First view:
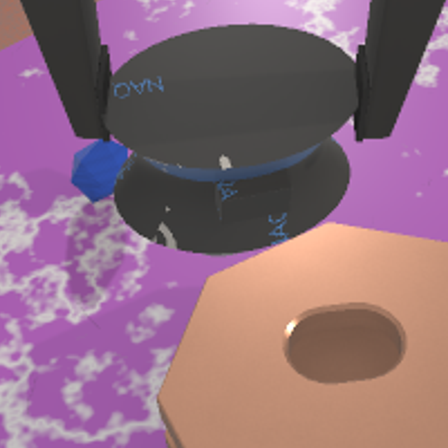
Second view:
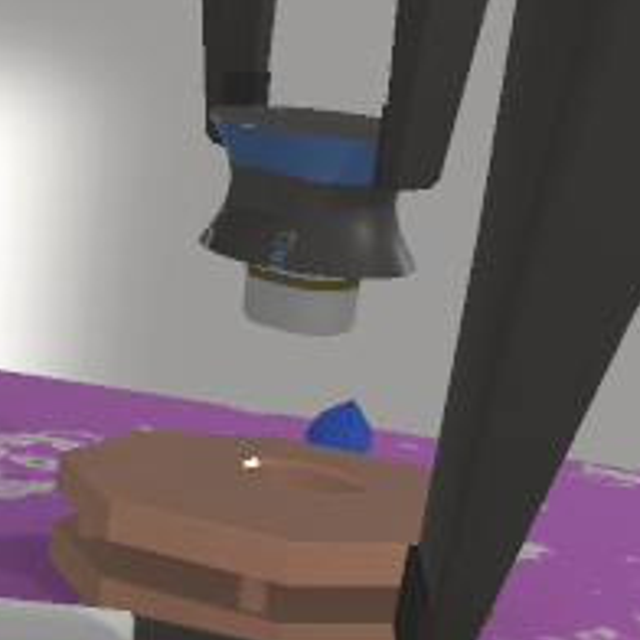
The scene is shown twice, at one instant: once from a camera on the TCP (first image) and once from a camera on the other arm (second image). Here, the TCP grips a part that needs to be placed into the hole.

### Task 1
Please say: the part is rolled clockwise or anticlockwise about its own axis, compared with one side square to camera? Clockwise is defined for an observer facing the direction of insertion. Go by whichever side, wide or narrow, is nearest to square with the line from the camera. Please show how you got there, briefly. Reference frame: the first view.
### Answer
Across its bottom, its midline runs from (180,230) to (284,210)
Square to the camera, that would run from (179,220) to (286,220)
So it's rolled about 14° anticlockwise
Answer: Anticlockwise
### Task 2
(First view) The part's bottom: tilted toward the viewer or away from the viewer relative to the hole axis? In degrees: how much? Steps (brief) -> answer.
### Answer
Bottom at (232,220)
30 mm back along its center line: (232,128)
If it were straight, that would be at (221,114)
The difference has a component of 13.0 px toward the viewer
At about 3.31 px/mm, that's 13.0 / 3.31 = 3.9 mm
Its tail end leans asin(3.9 / 30) = 7° that way, so its bottom points away from the viewer
Answer: 7 deg away
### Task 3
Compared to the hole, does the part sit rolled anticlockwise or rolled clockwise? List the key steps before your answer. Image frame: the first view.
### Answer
Across its bottom, its midline runs from (180,230) to (284,210)
Matched to the hole, that would run from (179,224) to (286,216)
So it's rolled about 8° anticlockwise
Answer: Anticlockwise
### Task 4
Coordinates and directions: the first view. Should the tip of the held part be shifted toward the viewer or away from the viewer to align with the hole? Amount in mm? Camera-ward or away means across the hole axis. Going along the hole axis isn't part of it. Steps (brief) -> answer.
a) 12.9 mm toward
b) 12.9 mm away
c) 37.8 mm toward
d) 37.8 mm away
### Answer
The first view: bottom at (232,220), hole at (344,341)
The second view: bottom at (297,321), hole at (304,475)
Let g be the gap along the axis, d the offset away from the first view's camera, and s the offset to the right in the first view
s ≈ -22.9 mm
In the first view it looks 25.0 mm out along the axis: 0.6 g + 0.8 d + 0.07 s = 25.0
In the second view it looks 32.0 mm out along the axis: 0.98 g + 0.15 d - 0.15 s = 32.0
Solving: g = 27.2 mm, d = 12.9 mm
Answer: a
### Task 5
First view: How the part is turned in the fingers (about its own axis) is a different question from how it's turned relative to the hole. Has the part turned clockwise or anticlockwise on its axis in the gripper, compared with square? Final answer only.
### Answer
Anticlockwise
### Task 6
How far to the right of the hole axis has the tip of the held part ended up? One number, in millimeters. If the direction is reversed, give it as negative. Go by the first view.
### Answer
-22.9
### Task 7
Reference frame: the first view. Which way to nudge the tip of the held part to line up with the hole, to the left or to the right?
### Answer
Right
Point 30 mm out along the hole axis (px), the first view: (344,251)
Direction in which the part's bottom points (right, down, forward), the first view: [0.00, 0.68, 0.73]
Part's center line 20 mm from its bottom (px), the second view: (308,225)
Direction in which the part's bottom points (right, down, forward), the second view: [-0.05, 0.88, 0.47]
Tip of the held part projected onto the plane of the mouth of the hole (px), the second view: (278,446)
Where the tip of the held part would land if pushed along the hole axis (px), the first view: (241,300)
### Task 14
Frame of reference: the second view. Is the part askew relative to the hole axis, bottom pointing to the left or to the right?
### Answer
Right
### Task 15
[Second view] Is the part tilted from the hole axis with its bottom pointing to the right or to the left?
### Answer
Right
